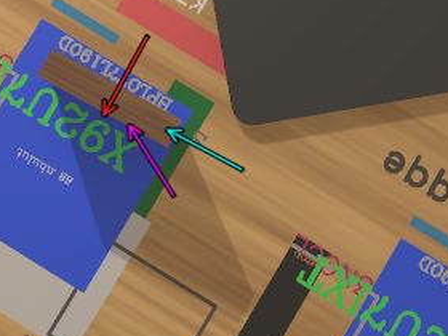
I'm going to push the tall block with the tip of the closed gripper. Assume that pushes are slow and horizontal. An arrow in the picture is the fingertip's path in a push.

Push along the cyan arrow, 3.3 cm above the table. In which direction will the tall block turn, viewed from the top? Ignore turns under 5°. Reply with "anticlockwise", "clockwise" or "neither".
neither
